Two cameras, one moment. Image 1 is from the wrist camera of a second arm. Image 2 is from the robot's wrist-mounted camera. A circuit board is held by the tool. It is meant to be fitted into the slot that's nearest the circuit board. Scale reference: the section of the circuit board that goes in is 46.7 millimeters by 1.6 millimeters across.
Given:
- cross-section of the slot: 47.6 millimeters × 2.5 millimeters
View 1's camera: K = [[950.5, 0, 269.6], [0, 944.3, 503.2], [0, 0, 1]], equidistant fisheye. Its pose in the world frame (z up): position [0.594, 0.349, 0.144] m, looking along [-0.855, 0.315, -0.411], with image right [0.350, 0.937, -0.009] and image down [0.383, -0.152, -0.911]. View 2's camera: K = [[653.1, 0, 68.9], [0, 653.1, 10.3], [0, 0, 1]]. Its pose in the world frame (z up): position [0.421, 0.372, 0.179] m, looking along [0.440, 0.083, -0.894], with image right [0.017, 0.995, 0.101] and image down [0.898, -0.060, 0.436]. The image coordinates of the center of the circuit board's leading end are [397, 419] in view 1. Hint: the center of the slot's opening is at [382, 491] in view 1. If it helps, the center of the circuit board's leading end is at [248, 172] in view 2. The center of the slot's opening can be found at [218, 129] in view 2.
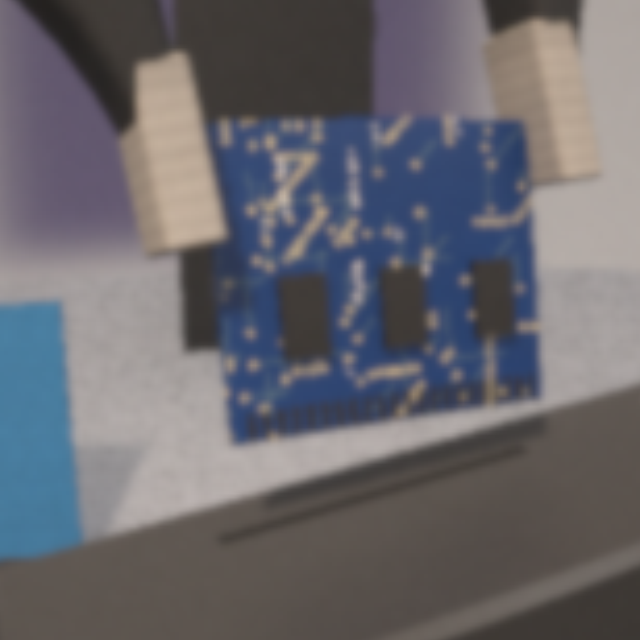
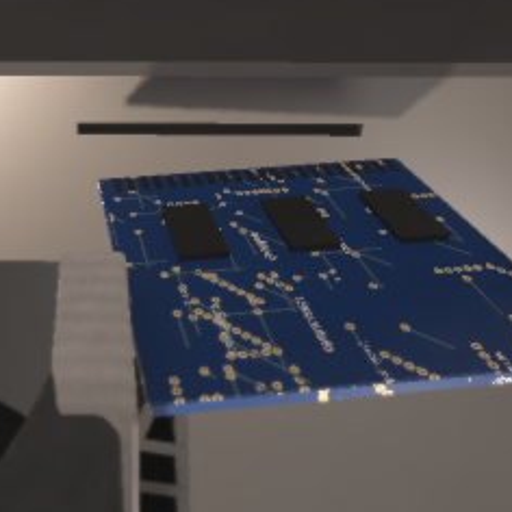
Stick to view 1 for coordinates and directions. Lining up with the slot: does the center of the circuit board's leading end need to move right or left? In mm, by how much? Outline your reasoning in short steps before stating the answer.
Leading end at [397, 419], slot at [382, 491]
Gap along the axis ≈ 10.2 mm
Pushed straight in, it lands at [403, 487]
Its miss has a component of 21.2 px right
Scale that way ≈ 7.25 px/mm
Offset = 21.2 / 7.25 = 2.9 mm
Answer: left, 2.9 mm
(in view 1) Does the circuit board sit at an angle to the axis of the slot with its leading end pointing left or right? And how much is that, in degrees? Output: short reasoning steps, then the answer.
Leading end at [397, 419]
30 mm back along its center line: [381, 195]
If it were straight, that would be at [375, 198]
The difference has a component of 6.8 px right
At about 7.91 px/mm, that's 6.8 / 7.91 = 0.9 mm
Its tail end leans asin(0.9 / 30) = 2° that way, so its leading end points left
Answer: left, 2 degrees
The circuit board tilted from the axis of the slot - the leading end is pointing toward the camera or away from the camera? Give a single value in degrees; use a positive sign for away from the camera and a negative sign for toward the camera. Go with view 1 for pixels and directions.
-12
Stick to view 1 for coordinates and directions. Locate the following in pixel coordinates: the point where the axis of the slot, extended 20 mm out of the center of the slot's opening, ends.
[368, 354]
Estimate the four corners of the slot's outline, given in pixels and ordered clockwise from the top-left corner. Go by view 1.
[216, 536], [520, 445], [530, 451], [222, 544]
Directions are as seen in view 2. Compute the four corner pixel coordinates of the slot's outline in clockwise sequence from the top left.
[76, 122], [363, 123], [360, 136], [76, 134]
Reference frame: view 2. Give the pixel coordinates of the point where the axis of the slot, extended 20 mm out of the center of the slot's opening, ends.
[242, 215]
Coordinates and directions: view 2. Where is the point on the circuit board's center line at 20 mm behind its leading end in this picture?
[303, 254]
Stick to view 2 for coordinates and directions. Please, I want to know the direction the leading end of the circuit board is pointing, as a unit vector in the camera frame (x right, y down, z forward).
[-0.08, -0.28, 0.96]
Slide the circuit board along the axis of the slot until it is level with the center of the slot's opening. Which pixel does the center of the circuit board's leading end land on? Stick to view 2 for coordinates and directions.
[235, 132]
